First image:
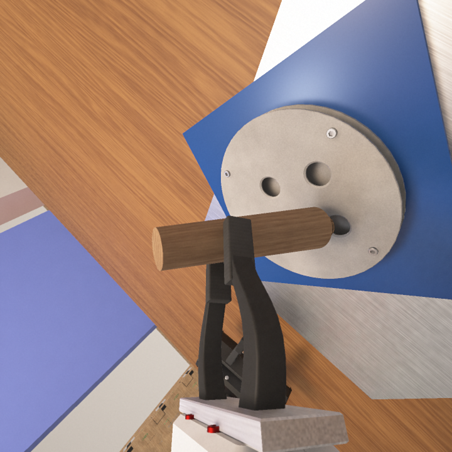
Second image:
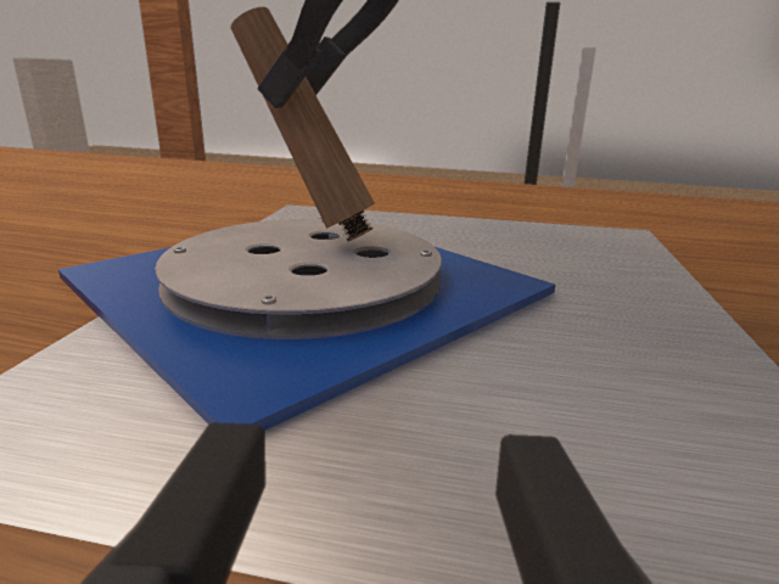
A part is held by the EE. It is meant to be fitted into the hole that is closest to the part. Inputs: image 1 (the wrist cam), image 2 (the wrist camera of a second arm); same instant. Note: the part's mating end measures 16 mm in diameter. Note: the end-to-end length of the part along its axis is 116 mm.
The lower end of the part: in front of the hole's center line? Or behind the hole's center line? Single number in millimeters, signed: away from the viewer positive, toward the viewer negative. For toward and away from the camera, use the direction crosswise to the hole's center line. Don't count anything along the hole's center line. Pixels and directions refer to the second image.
1.8
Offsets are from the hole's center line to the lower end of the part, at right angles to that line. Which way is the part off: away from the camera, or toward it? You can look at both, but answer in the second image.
away
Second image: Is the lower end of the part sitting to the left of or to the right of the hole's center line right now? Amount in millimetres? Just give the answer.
6.2 mm left
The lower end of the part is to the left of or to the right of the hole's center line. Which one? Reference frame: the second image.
Left
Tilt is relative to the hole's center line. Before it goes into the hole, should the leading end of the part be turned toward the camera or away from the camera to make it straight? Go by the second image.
away
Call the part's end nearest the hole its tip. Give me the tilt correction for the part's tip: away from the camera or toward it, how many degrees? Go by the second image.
Away from the camera, 13°
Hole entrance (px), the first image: (337, 226)
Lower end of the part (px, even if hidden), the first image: (325, 226)
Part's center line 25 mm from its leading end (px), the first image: (299, 229)
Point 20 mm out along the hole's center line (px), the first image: (326, 242)
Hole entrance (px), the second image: (372, 251)
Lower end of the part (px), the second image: (360, 235)
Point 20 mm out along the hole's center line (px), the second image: (372, 214)
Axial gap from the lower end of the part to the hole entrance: 8.3 mm
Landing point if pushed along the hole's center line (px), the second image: (360, 250)
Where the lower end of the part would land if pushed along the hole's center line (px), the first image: (329, 220)
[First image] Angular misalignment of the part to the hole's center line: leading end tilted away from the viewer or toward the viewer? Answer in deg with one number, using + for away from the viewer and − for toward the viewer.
11
